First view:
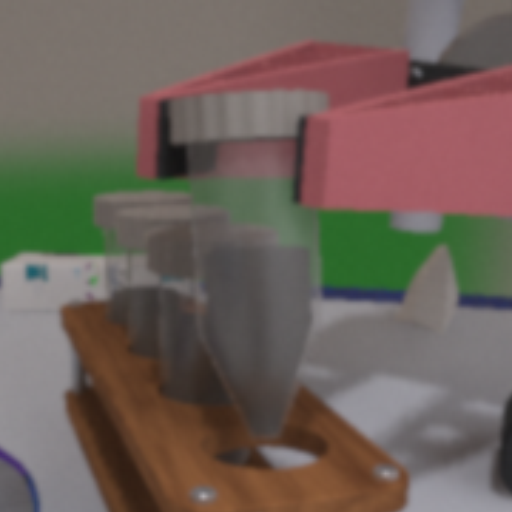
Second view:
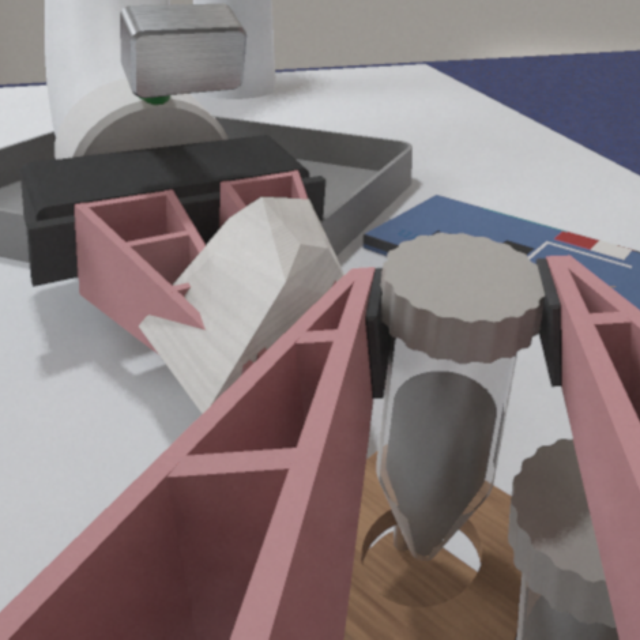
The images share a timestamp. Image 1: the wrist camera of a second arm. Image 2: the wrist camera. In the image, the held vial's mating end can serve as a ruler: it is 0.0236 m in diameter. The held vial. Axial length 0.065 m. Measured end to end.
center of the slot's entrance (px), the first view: (264,444)
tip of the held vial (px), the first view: (265,435)
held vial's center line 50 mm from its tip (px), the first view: (252,178)
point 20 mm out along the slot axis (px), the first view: (266,345)
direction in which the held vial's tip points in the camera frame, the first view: [0.05, 0.96, 0.26]
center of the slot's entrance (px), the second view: (421,549)
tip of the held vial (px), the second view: (424,547)
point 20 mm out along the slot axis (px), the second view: (424,471)
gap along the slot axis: 1.5 mm
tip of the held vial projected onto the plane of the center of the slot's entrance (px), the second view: (423,553)
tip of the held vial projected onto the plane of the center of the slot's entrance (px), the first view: (265,442)
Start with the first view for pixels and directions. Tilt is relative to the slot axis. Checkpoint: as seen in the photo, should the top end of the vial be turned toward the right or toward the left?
right
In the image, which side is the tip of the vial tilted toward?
Right
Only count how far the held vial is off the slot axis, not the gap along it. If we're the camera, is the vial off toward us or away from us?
away from us
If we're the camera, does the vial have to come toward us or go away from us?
toward us
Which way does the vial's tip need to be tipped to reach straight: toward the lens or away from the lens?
Away from the lens, by 4°.
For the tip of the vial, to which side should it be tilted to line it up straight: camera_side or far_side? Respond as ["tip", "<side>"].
["tip", "far_side"]
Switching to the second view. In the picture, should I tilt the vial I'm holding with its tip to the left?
No
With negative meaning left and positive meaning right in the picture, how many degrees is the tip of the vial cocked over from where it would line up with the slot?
-5°
